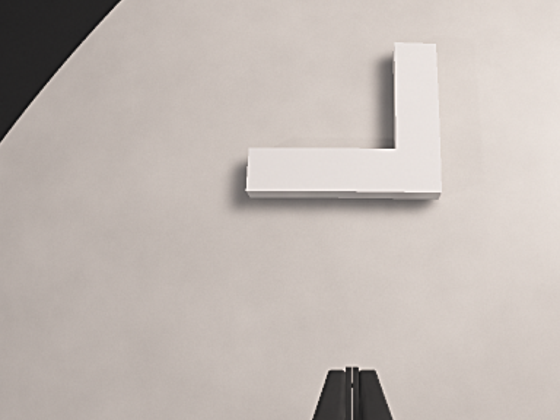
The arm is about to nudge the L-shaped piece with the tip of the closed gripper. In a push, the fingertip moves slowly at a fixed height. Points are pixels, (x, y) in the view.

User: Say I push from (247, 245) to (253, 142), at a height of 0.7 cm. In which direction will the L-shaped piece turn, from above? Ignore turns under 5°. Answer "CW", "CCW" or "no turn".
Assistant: CW
